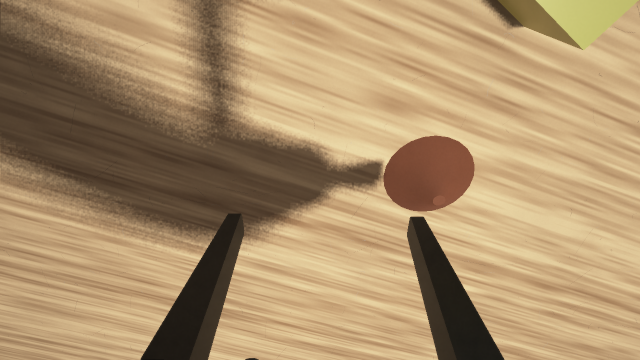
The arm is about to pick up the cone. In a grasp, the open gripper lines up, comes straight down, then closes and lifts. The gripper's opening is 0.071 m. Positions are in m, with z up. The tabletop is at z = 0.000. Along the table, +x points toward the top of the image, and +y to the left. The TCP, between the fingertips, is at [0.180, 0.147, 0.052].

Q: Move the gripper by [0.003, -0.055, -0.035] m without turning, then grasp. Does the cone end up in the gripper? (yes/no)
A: no

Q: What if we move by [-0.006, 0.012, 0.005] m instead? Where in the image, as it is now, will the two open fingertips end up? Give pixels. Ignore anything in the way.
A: [215, 240] and [381, 243]

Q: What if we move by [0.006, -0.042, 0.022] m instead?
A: [341, 249] and [535, 252]
